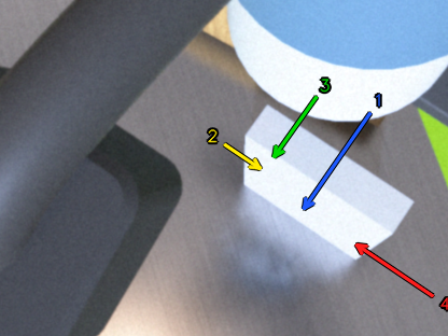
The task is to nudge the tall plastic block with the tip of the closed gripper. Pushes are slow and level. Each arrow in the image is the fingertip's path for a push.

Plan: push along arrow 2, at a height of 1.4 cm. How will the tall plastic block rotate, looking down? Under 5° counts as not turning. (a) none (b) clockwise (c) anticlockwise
a
